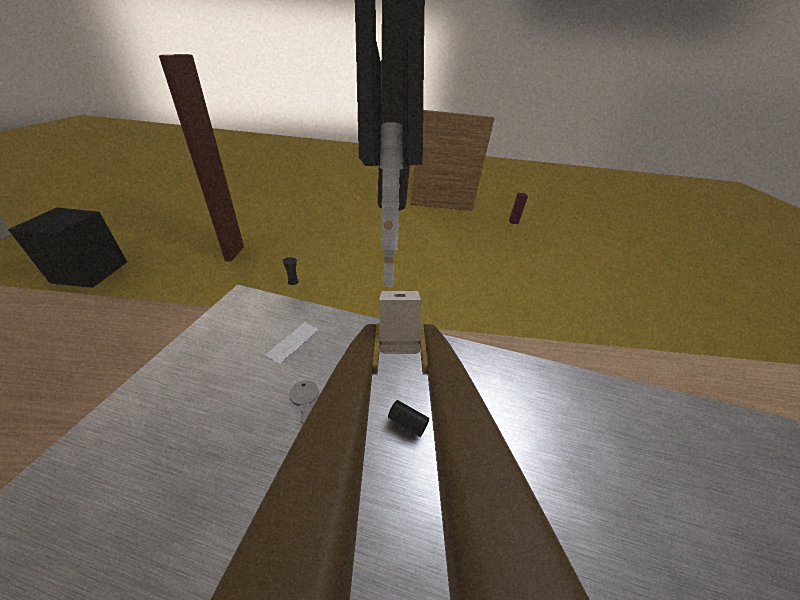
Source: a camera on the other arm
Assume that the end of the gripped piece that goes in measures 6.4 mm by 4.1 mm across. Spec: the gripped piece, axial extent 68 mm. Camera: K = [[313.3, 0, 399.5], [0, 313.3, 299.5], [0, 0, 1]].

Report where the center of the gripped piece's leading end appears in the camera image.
[388, 285]
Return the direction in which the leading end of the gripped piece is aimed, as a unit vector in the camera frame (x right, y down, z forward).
[-0.03, 0.98, 0.20]
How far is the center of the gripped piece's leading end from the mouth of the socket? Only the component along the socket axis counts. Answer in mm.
2 mm
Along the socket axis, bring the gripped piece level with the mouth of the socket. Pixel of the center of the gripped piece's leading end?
[388, 290]
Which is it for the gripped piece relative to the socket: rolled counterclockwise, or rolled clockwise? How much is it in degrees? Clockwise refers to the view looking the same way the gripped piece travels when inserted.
Unclear from this view: probably between 18 degrees clockwise and 16 degrees counterclockwise. A closer look or another angle would help.
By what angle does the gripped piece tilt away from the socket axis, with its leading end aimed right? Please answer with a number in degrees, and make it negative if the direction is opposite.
-2
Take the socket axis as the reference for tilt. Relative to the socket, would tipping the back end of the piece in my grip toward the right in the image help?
No
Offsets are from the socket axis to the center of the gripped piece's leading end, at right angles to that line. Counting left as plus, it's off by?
5 mm
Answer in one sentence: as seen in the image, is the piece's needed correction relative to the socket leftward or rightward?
Its needed correction is rightward.
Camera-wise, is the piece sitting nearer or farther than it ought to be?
farther
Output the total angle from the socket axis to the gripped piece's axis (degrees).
2 degrees
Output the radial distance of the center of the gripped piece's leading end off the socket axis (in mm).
12 mm
